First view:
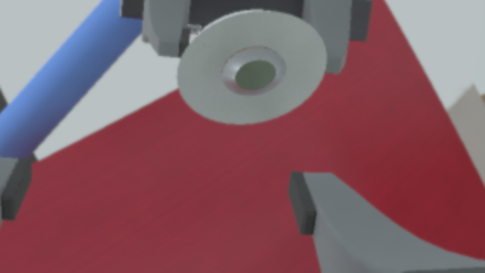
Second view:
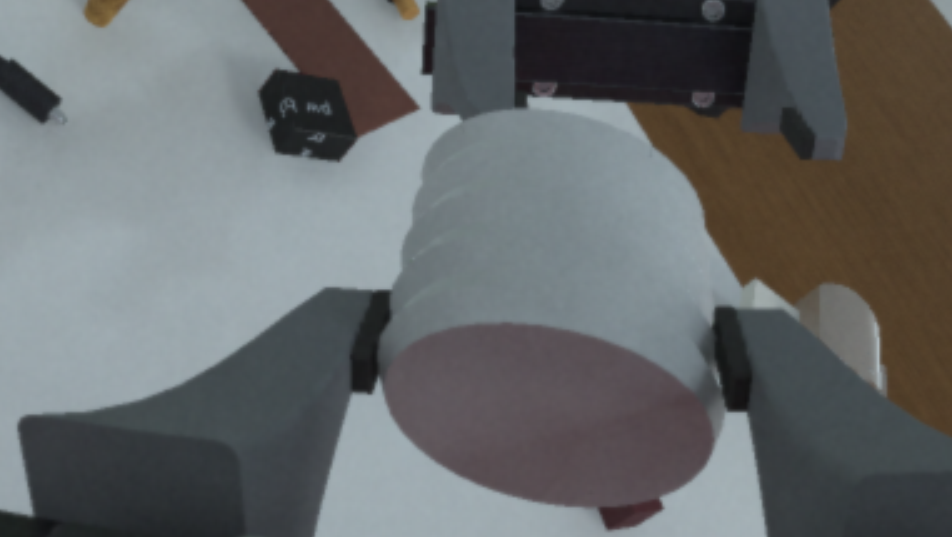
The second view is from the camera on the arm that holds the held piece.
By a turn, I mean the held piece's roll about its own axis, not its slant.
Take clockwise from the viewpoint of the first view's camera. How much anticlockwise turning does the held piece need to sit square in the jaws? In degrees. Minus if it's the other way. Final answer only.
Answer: -20

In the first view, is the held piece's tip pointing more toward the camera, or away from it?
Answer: toward

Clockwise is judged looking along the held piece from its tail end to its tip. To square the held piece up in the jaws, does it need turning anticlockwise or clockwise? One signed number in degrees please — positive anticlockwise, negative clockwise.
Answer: +20
